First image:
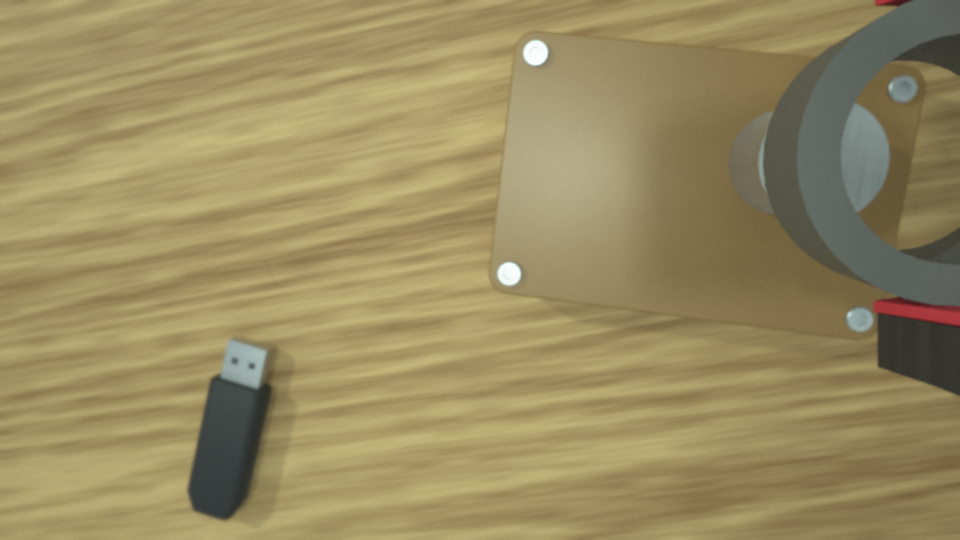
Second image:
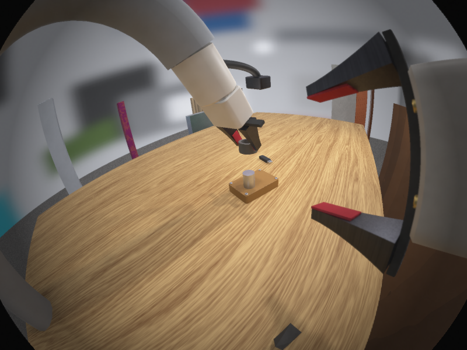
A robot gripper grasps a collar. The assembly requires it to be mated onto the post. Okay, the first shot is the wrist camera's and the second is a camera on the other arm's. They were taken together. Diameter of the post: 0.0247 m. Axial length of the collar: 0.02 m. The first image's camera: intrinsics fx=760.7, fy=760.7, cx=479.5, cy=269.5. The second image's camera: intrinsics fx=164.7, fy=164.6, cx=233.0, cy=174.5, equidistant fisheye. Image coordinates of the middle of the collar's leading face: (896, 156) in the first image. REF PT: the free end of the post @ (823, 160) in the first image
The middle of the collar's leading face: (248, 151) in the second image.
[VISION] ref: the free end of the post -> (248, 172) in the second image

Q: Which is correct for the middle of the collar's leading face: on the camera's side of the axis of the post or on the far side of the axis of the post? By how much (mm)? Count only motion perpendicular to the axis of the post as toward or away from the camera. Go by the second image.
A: 3 mm to the far side

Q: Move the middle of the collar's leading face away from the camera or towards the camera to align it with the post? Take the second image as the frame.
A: towards

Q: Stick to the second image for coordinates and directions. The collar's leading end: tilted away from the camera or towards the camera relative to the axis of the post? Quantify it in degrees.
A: 0.6 degrees towards

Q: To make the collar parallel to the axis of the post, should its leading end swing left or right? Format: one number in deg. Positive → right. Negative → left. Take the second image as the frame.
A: 1.8

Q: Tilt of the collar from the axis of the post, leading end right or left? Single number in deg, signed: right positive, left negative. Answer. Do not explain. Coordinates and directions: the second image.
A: -1.8
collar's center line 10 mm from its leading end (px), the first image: (926, 153)
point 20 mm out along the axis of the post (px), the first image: (859, 158)
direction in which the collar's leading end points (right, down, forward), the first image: [0.16, -0.11, 0.98]
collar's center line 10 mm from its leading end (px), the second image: (248, 146)
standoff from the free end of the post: 45 mm
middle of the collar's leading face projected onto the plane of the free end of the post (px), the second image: (249, 171)
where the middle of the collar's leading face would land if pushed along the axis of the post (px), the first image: (803, 161)
